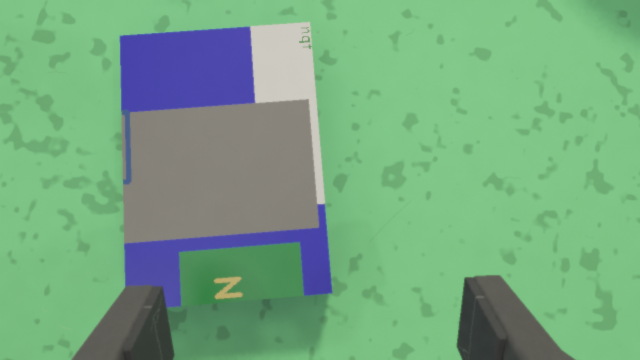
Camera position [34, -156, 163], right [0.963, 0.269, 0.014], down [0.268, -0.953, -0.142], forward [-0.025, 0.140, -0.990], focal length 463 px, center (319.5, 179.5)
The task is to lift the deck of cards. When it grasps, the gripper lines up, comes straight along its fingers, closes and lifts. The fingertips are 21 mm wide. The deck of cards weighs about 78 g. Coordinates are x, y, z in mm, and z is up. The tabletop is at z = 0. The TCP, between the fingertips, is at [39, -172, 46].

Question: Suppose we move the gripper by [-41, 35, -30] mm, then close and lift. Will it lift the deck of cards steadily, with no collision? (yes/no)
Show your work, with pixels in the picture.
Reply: Open fingertips: [110, 162] and [332, 157]
Their height above the table: 16 mm
Way in: clear.
The fingers overlap it by 8 mm from their tips.
Width at the pads: 63 mm
Once gripped, the pads press on it about 5° from head-on.
Weight: about 78 g
Center of mass: [227, 164]
The pads can hold that.
Answer: yes

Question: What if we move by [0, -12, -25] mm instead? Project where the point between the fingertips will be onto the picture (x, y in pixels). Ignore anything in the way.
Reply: [304, 343]

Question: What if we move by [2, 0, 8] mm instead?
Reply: [323, 323]

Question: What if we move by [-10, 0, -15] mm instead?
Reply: [281, 298]

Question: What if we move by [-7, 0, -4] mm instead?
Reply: [287, 306]

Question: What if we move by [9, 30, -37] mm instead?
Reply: [364, 218]

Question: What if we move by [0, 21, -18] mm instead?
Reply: [334, 234]

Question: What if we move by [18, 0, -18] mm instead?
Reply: [375, 324]
